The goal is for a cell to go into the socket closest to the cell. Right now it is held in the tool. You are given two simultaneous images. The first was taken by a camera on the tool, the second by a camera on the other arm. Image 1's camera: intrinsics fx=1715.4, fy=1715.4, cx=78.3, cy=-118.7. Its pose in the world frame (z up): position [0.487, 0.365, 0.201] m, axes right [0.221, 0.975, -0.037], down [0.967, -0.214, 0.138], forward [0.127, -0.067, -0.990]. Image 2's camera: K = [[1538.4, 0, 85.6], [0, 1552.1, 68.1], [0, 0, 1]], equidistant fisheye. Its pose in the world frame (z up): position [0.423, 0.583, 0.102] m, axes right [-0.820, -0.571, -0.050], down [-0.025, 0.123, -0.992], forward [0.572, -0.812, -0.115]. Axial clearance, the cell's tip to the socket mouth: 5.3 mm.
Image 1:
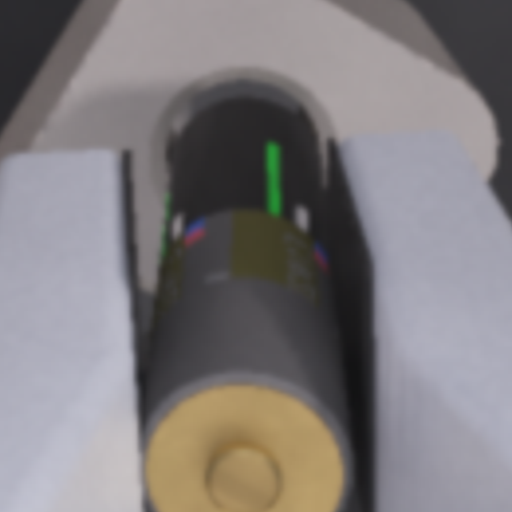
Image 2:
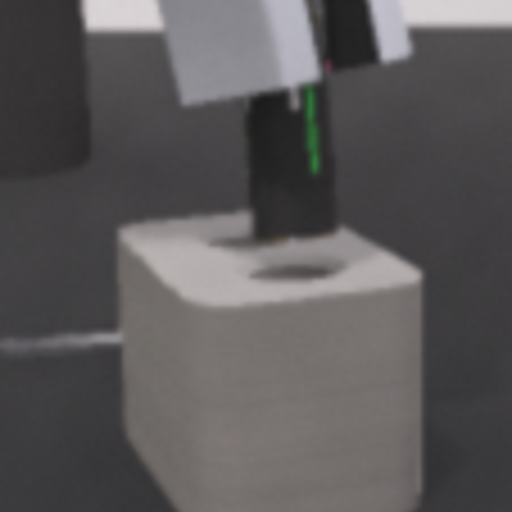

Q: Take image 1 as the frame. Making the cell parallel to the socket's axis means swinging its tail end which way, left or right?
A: right
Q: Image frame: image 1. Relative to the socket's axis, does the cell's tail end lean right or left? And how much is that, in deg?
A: left, 5 deg
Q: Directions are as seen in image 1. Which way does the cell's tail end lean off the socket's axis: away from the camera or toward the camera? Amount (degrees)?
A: away, 5 deg
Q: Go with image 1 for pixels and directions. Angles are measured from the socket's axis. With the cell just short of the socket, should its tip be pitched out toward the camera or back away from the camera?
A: Back away from the camera
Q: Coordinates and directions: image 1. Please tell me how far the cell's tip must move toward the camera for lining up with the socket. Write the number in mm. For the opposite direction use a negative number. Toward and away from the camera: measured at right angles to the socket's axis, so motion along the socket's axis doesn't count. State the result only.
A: -1.0
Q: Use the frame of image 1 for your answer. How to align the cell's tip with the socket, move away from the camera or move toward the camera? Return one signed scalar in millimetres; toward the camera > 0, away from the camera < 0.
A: -1.0
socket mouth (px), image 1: [244, 159]
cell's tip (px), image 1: [246, 166]
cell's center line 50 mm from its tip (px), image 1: [243, 473]
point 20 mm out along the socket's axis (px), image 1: [258, 229]
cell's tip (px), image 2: [296, 236]
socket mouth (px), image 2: [291, 267]
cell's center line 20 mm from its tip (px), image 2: [287, 113]
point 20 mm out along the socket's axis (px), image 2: [288, 146]
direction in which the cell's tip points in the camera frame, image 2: [0.08, 1.00, -0.01]
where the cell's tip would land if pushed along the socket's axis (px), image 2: [296, 267]
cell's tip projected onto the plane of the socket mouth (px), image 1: [243, 150]
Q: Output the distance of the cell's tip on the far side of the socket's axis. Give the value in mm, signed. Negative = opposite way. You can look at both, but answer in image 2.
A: -0.6
